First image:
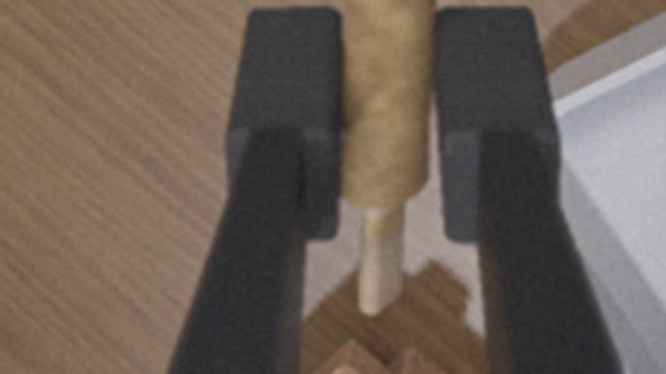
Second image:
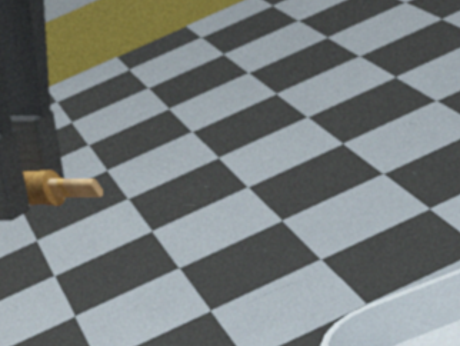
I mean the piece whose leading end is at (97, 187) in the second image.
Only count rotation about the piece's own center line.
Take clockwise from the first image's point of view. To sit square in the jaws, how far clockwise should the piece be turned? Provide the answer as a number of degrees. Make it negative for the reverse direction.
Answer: -32
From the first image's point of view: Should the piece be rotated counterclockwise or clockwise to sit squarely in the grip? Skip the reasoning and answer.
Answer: counterclockwise
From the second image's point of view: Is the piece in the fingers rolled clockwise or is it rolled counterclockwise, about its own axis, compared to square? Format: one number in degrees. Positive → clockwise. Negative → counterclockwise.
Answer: -32
